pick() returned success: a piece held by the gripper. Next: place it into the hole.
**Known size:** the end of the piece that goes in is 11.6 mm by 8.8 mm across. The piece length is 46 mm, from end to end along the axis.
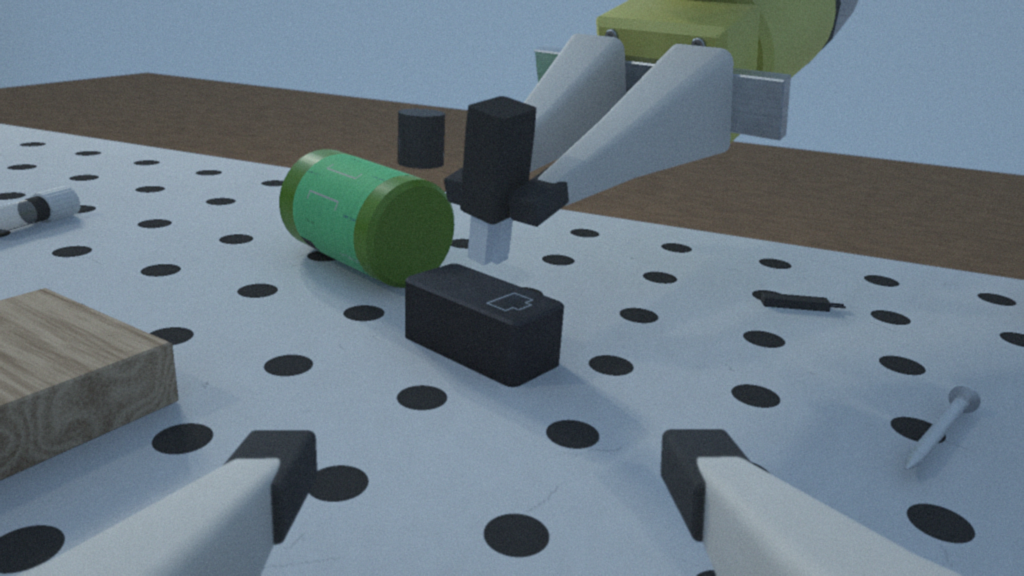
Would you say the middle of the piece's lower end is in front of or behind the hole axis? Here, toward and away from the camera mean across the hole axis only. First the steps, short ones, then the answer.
Bottom at (488, 255), hole at (510, 301)
Gap along the axis ≈ 12.0 mm
Pushed straight in, it lands at (486, 292)
Its miss has a component of 7.6 px away from the viewer
Scale that way ≈ 1.25 px/mm
Offset = 7.6 / 1.25 = 6.1 mm
=> Behind
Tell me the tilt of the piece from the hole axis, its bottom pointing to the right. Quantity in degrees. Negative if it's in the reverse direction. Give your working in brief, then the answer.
Bottom at (488, 255)
30 mm back along its center line: (497, 162)
If it were straight, that would be at (493, 156)
The difference has a component of 4.4 px to the right
At about 3.54 px/mm, that's 4.4 / 3.54 = 1.2 mm
Its back end leans asin(1.2 / 30) = 2° that way, so its bottom points to the left
=> -2
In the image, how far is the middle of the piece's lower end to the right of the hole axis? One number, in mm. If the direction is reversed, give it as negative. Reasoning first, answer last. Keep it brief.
Bottom at (488, 255), hole at (510, 301)
Gap along the axis ≈ 12.0 mm
Pushed straight in, it lands at (486, 292)
Its miss has a component of 23.7 px to the left
Scale that way ≈ 3.32 px/mm
Offset = 23.7 / 3.32 = 7.1 mm
=> -7.1
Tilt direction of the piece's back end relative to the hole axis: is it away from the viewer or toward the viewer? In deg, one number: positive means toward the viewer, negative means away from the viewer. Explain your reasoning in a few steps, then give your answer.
Bottom at (488, 255)
30 mm back along its center line: (497, 162)
If it were straight, that would be at (493, 156)
The difference has a component of 3.9 px toward the viewer
At about 0.75 px/mm, that's 3.9 / 0.75 = 5.2 mm
Its back end leans asin(5.2 / 30) = 10° that way, so its bottom points away from the viewer
=> 10
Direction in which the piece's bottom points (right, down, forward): [-0.10, 0.85, 0.52]
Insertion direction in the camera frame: [-0.06, 0.93, 0.36]
